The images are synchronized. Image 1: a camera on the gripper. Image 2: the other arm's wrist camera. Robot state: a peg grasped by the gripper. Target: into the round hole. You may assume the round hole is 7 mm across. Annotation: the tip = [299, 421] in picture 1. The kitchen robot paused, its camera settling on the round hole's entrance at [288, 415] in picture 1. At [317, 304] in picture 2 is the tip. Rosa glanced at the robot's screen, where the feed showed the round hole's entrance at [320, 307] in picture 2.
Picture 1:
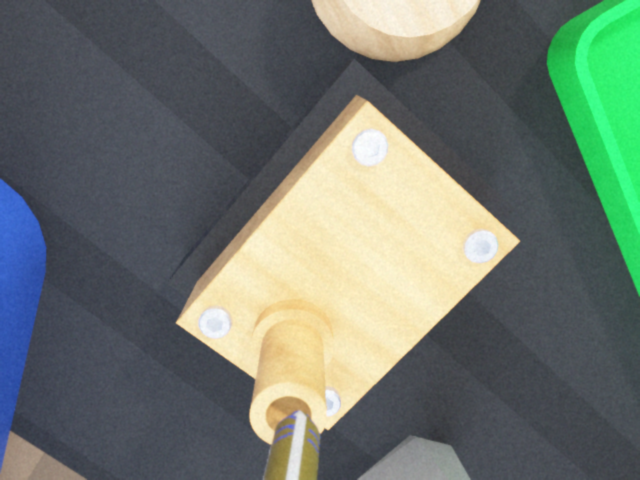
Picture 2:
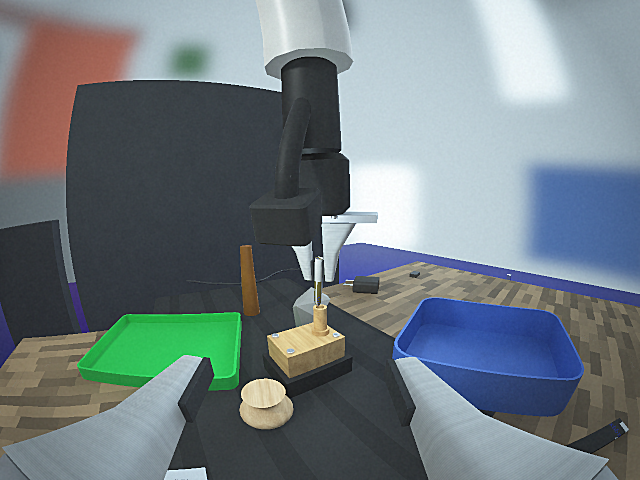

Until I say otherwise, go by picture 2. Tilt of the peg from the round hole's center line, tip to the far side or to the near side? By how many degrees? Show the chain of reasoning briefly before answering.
If it were straight, the peg would be seen about 66° from end-on
It's seen about 59° from end-on
Its rear end leans 66 - 59 = 7° to the near side, so its tip points to the far side
Answer: Far side, 7°
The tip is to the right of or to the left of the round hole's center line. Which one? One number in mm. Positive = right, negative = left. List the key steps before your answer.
Tip at [317, 304], round hole at [320, 307]
Gap along the axis ≈ 2.2 mm
Pushed straight in, it lands at [317, 307]
Its miss has a component of 2.1 px left
Scale that way ≈ 1.19 px/mm
Offset = 2.1 / 1.19 = 1.8 mm
Answer: -1.8
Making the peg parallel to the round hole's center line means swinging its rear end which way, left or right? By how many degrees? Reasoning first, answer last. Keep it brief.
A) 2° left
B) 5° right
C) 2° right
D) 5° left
Tip at [317, 304]
30 mm back along its center line: [318, 272]
If it were straight, that would be at [317, 270]
The difference has a component of 1.5 px right
At about 1.25 px/mm, that's 1.5 / 1.25 = 1.2 mm
Its rear end leans asin(1.2 / 30) = 2° that way, so its tip points left
Answer: A
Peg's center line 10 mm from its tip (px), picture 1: [292, 464]
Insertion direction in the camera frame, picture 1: [-0.03, -0.31, 0.95]
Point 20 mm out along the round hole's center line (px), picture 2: [319, 284]
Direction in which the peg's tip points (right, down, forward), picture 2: [-0.02, 0.96, 0.28]
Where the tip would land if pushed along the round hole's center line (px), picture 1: [299, 411]
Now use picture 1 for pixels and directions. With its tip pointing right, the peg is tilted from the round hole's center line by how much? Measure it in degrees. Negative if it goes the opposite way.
4
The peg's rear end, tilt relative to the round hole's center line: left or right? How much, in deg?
Left, 4°
